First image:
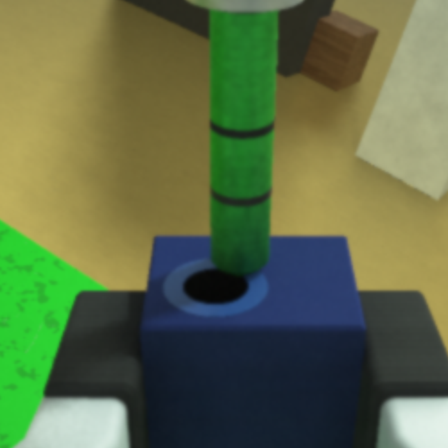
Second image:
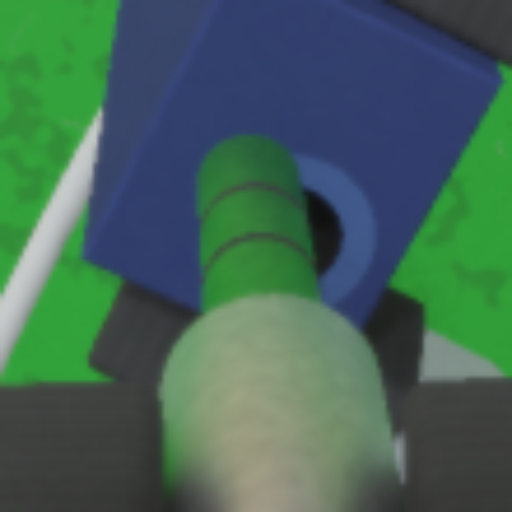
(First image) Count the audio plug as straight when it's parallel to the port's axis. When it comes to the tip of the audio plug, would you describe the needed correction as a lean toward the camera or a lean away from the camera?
Toward

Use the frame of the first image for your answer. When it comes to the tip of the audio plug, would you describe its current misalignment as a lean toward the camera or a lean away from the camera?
Away

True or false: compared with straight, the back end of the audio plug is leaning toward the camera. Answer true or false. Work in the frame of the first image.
true

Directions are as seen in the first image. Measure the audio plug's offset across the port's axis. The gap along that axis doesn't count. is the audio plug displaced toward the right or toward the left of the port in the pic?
toward the right

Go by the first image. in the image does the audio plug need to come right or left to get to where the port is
left

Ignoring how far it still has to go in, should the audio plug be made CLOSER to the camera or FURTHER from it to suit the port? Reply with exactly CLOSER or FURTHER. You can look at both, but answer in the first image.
CLOSER

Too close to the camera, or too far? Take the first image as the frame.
Too far.

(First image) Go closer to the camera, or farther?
Closer.
